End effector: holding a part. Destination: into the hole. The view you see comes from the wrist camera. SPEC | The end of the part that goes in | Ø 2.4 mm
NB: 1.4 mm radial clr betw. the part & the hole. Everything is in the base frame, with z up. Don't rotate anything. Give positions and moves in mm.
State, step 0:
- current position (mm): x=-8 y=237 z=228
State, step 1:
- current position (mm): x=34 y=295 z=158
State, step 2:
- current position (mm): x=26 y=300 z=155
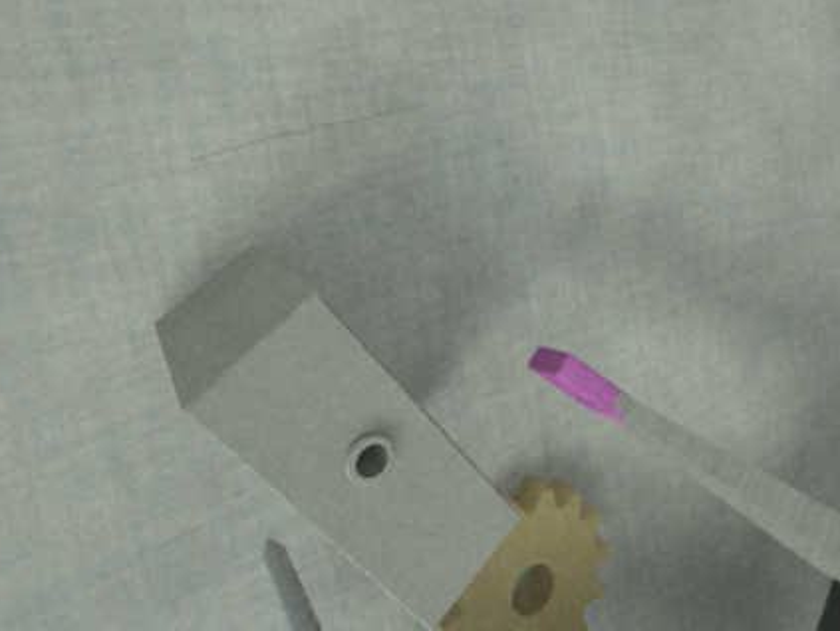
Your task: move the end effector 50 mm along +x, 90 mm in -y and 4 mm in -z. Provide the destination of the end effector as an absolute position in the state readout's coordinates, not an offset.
x=76 y=210 z=151

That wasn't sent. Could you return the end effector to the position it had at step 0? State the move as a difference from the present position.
x=-34 y=-63 z=73
